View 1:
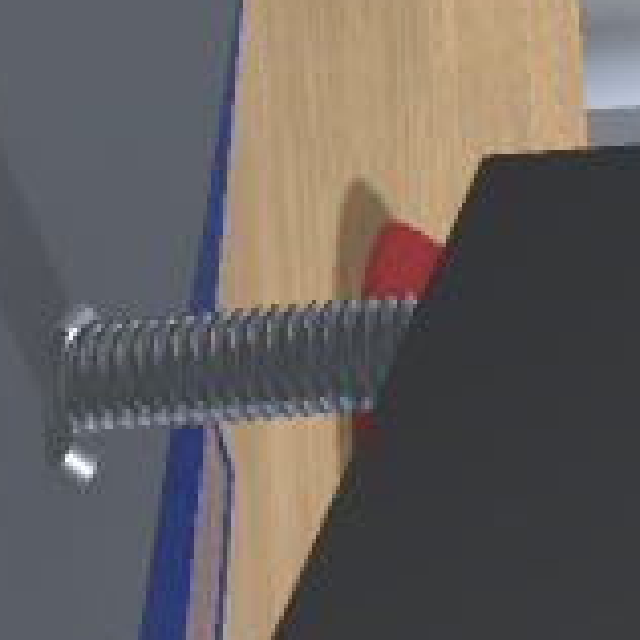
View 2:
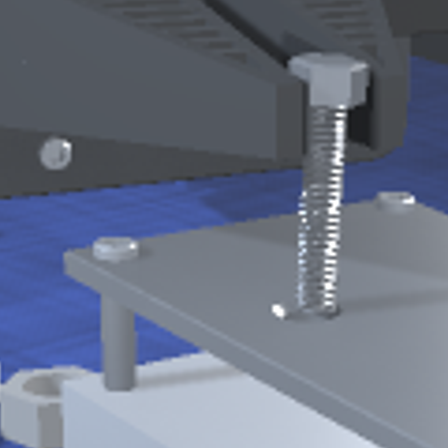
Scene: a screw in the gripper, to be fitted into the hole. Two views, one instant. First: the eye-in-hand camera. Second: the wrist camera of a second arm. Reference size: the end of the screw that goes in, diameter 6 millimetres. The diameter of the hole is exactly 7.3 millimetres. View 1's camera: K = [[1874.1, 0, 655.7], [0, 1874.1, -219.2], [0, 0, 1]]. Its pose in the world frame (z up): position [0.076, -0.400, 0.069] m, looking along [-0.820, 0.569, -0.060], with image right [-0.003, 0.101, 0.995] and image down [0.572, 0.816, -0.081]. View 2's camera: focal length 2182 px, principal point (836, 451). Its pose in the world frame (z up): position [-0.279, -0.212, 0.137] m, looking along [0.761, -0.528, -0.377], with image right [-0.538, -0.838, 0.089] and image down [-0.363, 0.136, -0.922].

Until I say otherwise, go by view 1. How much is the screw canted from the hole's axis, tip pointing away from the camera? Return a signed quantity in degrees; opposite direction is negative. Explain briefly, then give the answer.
If it were straight, the screw would be seen about 69° from end-on
It's seen about 66° from end-on
Its tail end leans 69 - 66 = 3° nearer to the camera, so its tip points further from the camera
Final answer: 3

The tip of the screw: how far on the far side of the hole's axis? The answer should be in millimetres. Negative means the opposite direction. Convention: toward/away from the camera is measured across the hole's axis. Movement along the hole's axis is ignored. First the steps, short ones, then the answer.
View 1: tip at (76, 379), hole at (76, 395)
View 2: tip at (316, 307), hole at (307, 310)
Let g be the gap along the axis, d the offset away from view 1's camera, and s the offset downward in view 1
s ≈ -0.8 mm
In view 1 it looks 0.0 mm out along the axis: 0.93 g + 0.36 d = 0.0
In view 2 it looks 0.4 mm out along the axis: 0.94 g - 0.28 d + 0.17 s = 0.4
Solving: g = 0.3 mm, d = -0.8 mm
Final answer: -0.8
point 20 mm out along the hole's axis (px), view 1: (442, 372)
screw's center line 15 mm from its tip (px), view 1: (346, 354)
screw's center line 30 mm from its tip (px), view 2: (327, 103)
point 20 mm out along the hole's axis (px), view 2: (307, 176)
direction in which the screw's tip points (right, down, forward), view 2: [-0.13, 0.93, 0.33]
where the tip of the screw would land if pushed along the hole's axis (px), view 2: (316, 310)
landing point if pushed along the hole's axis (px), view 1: (70, 380)
